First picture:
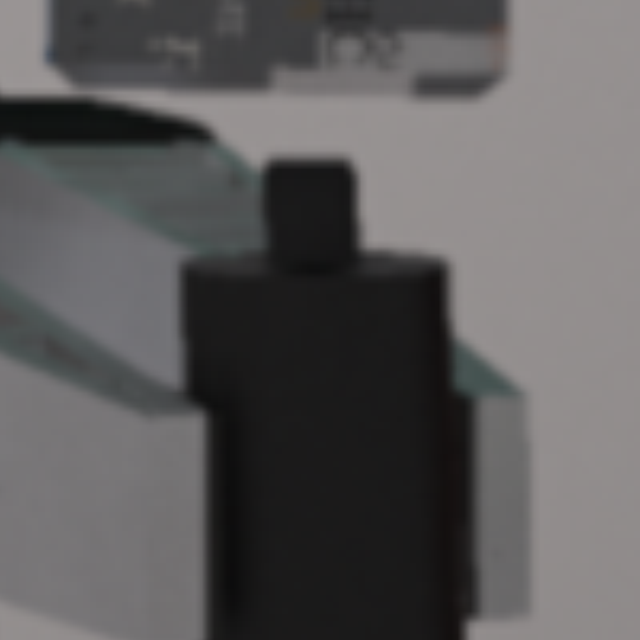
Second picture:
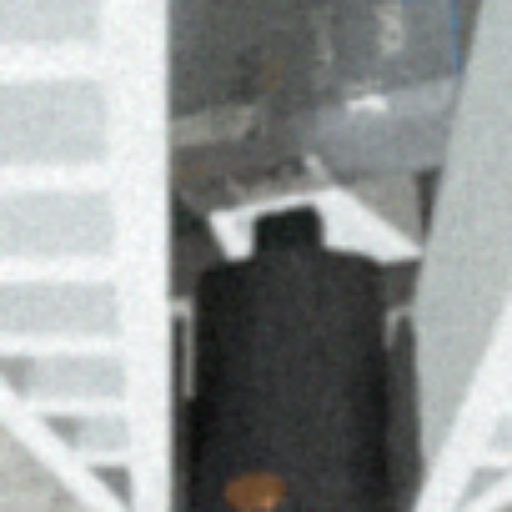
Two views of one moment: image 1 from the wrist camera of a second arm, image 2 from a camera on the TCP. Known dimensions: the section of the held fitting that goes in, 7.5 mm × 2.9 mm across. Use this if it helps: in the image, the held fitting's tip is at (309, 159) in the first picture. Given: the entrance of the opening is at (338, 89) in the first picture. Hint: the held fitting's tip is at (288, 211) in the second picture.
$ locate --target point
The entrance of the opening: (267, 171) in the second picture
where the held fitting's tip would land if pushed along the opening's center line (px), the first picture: (309, 88)
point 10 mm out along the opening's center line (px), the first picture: (338, 216)
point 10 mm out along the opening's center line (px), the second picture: (270, 253)
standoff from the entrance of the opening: 5.6 mm
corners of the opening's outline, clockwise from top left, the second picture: (224, 171), (299, 154), (311, 171), (237, 188)
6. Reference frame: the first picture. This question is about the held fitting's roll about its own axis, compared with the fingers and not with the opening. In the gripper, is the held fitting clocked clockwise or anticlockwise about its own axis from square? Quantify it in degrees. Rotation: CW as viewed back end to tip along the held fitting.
Can't tell exactly from this view: somewhere between 4° anticlockwise and 32° anticlockwise. I'd look again from closer, or from another side.
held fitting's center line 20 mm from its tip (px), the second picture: (286, 384)
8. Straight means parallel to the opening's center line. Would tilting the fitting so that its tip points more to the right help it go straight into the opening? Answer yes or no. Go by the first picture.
yes
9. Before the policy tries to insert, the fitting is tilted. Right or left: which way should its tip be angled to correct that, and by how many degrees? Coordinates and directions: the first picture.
Right, 2 degrees
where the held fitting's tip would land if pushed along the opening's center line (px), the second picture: (287, 166)
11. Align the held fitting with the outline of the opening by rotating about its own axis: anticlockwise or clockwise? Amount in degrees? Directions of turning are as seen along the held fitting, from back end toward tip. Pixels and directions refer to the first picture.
Can't tell exactly from this view: probably between 22° clockwise and 7° anticlockwise. I'd look again from closer, or from another side.
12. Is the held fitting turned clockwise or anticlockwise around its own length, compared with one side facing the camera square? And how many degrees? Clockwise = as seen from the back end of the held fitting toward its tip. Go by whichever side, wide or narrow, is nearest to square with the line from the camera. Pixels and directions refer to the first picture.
Can't tell exactly from this view: probably between 7° clockwise and 25° anticlockwise. I'd look again from closer, or from another side.
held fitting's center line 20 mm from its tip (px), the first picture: (319, 417)
